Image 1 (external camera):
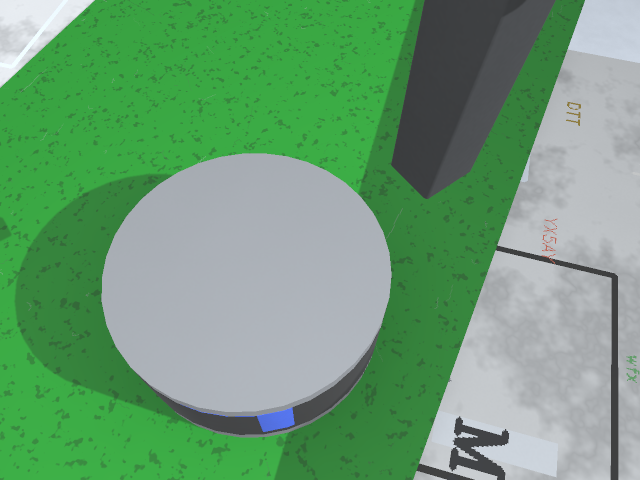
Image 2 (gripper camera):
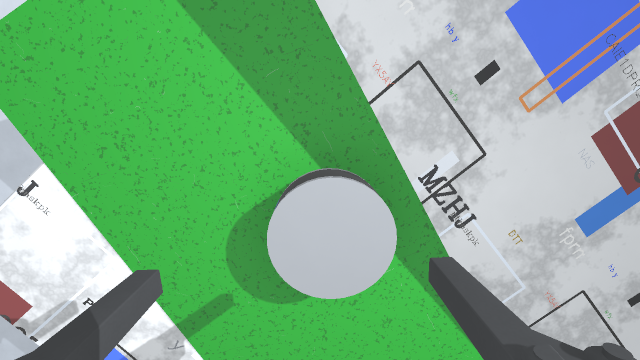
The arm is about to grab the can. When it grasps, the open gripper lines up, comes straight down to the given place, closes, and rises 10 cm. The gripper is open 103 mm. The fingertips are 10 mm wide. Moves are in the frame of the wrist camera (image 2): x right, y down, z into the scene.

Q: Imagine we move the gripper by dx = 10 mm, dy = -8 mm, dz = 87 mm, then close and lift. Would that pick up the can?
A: Yes.

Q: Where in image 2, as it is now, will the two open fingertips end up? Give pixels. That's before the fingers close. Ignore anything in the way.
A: (246, 224) and (394, 218)

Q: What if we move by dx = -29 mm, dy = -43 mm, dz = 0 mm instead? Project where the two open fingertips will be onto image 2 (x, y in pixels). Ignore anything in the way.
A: (85, 168) and (353, 157)

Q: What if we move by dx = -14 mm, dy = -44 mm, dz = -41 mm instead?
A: (3, 157) and (435, 141)

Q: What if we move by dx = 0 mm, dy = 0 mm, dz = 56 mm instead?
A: (215, 246) and (391, 239)
